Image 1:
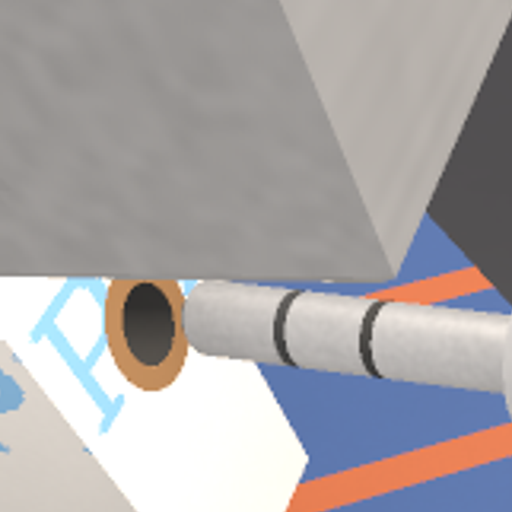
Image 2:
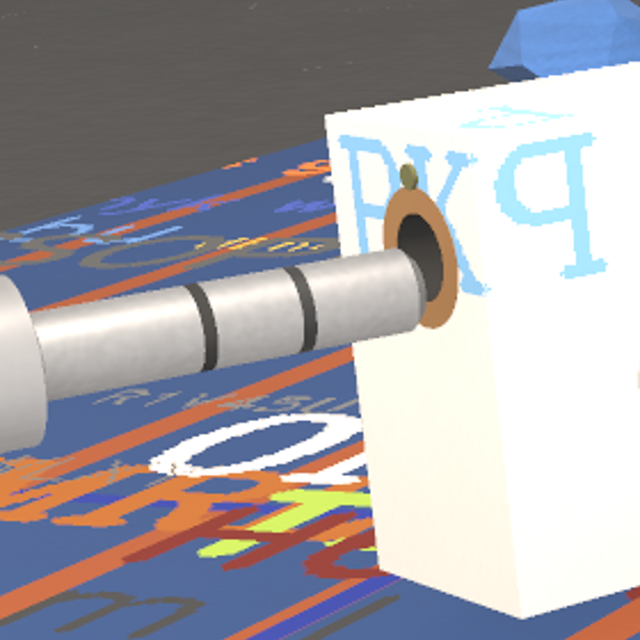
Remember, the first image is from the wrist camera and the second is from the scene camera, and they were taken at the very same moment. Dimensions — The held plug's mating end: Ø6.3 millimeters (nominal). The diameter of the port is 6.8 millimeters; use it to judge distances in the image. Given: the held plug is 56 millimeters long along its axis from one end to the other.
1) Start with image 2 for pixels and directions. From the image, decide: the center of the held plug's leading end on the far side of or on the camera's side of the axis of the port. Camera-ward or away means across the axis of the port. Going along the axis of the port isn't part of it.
Camera's side
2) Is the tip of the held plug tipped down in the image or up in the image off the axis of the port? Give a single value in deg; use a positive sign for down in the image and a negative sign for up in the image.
1
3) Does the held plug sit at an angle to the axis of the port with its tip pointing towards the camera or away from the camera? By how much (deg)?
Towards, 7°
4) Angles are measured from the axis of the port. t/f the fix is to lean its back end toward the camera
true
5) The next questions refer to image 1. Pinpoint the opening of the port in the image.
[149, 324]
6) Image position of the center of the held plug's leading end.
[198, 316]
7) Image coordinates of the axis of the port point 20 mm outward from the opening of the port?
[386, 330]
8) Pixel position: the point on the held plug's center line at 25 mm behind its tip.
[477, 350]
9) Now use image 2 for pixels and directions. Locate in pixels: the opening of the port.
[420, 257]
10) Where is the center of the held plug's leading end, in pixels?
[414, 287]
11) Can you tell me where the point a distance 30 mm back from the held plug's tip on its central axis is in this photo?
[18, 360]
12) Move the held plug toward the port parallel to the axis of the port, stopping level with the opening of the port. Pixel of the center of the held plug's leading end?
[441, 282]
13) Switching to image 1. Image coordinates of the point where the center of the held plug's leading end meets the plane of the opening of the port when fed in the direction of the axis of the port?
[171, 316]
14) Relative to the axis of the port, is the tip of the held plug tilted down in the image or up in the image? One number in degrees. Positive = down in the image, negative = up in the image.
-5
